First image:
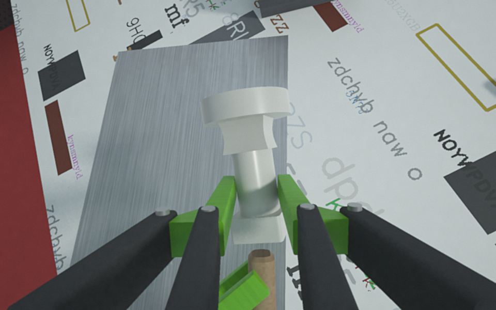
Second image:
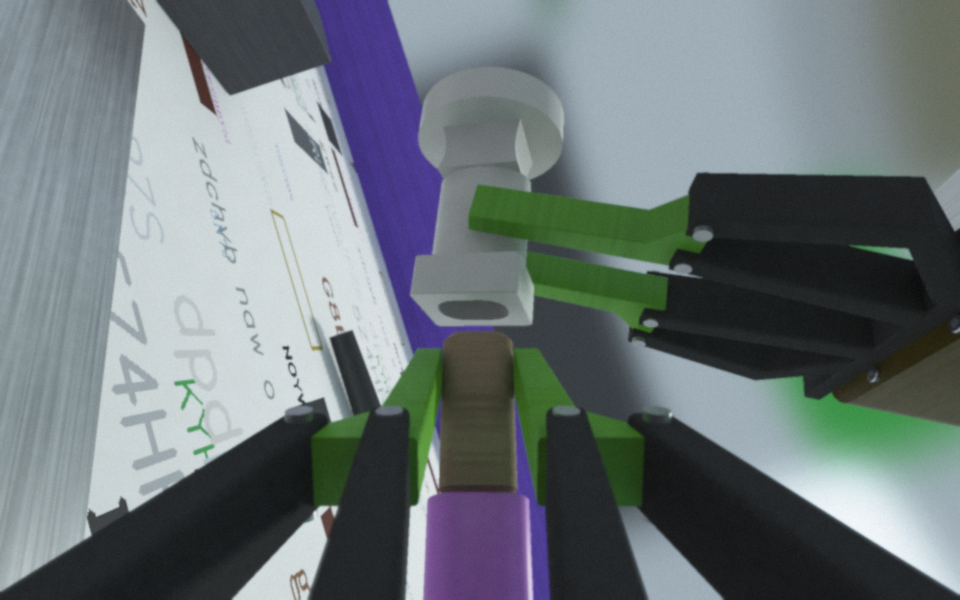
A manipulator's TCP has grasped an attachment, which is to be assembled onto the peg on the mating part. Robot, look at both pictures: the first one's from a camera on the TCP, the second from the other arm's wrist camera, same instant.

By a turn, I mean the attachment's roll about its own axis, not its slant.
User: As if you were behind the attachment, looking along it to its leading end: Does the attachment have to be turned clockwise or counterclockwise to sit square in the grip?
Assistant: counterclockwise

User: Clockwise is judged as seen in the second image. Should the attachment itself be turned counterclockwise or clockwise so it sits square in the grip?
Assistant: clockwise

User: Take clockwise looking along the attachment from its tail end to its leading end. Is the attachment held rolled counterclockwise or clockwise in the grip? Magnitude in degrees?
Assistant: clockwise, 14°

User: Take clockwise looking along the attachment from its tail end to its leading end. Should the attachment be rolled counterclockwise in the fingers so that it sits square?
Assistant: yes
